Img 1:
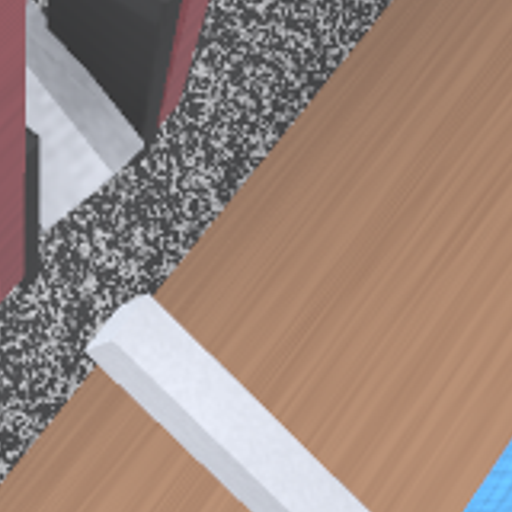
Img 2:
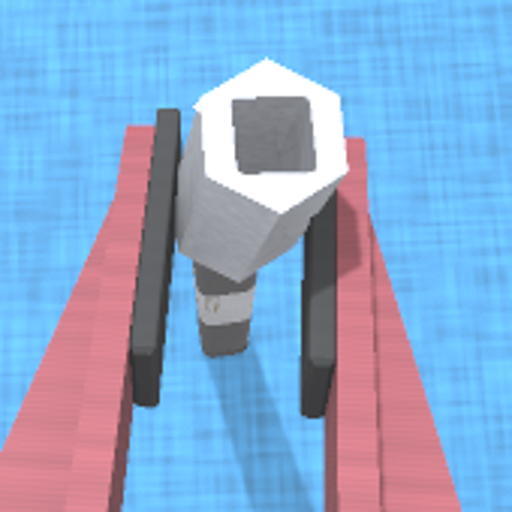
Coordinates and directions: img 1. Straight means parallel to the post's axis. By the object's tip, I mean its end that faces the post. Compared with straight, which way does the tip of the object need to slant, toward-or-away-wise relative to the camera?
Away from the camera

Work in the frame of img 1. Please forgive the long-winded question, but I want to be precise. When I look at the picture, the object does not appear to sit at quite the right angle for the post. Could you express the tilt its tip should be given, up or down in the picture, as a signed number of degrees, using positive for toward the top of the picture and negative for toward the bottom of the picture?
+7°

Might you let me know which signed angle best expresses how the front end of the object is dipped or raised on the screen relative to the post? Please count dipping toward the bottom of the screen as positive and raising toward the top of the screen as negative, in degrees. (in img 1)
+7°

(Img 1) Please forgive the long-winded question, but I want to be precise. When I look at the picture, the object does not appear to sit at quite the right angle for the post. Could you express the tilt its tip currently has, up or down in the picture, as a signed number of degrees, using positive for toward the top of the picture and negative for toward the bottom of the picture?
-7°

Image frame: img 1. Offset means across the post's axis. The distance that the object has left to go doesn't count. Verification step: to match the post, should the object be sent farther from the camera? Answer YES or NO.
YES

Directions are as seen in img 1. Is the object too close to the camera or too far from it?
Too close

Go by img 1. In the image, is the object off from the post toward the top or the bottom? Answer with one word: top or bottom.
top

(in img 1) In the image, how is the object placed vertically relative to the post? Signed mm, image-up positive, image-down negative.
+5.7 mm
